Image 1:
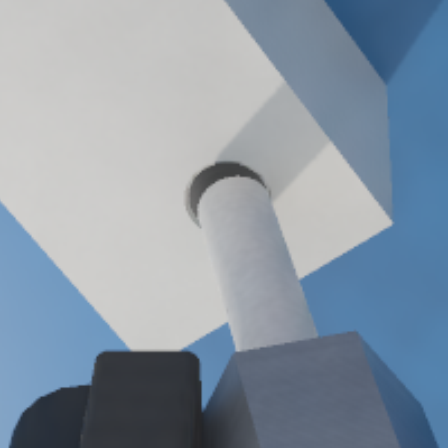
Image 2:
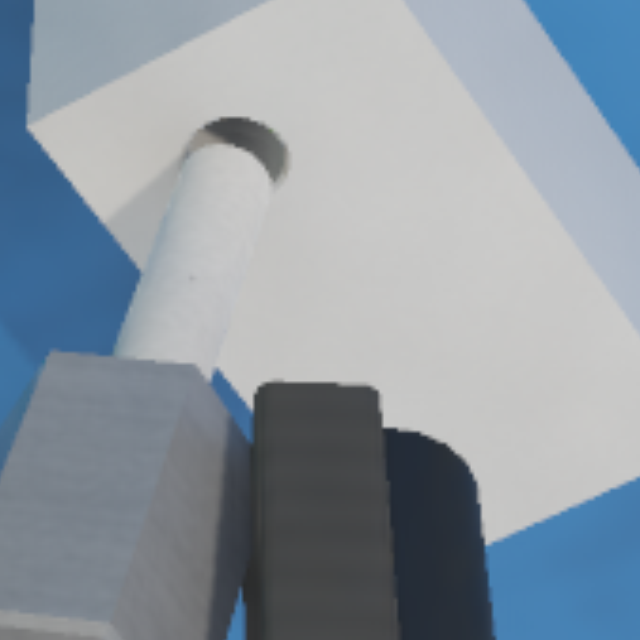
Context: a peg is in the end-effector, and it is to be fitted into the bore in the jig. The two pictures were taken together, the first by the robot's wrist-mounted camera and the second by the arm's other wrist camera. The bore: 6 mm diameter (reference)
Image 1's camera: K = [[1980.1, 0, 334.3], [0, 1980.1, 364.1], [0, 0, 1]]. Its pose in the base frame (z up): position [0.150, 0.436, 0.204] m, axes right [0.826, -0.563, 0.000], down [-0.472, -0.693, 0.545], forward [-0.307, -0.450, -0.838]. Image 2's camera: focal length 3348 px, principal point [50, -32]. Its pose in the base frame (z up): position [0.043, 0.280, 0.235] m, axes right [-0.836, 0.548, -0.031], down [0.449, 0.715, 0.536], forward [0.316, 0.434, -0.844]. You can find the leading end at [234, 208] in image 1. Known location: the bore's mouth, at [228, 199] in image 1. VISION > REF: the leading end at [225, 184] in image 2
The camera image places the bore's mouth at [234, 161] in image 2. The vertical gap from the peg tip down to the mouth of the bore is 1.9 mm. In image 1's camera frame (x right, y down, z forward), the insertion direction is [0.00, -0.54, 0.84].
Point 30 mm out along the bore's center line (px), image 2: [243, 495]
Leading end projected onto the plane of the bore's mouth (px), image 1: [235, 196]
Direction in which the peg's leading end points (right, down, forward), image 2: [0.23, -0.48, 0.85]
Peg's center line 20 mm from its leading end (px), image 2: [156, 380]
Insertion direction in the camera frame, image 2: [0.03, -0.54, 0.84]
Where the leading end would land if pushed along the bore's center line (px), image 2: [225, 165]
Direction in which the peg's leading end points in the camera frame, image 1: [-0.20, -0.57, 0.80]
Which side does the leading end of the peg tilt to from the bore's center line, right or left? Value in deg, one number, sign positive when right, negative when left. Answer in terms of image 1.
-12
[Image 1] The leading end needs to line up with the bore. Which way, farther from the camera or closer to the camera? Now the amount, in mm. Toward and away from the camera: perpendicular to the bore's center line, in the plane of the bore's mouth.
0.3 mm farther
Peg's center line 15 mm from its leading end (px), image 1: [269, 319]
